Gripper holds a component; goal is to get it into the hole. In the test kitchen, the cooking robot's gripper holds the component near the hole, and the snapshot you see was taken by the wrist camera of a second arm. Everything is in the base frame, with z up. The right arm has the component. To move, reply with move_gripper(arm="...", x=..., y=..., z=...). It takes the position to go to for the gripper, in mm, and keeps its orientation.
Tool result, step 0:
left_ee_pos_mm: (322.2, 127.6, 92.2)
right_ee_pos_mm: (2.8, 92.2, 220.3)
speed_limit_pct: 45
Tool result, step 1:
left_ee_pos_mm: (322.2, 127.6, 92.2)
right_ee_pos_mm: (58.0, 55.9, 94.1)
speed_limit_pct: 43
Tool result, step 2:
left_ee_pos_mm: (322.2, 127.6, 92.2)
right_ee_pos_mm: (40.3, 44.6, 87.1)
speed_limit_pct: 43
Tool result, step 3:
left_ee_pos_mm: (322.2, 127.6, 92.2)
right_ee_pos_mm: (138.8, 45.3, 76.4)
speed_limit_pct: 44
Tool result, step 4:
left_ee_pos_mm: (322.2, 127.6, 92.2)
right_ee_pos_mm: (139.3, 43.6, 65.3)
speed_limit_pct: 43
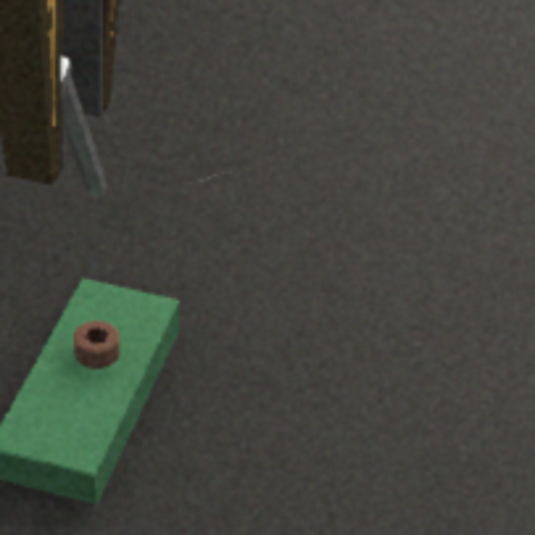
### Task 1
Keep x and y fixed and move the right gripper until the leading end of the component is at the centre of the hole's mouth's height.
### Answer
move_gripper(arm="right", x=139.3, y=43.6, z=31.8)
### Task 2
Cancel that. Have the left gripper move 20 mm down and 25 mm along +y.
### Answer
move_gripper(arm="left", x=322.2, y=152.6, z=72.2)
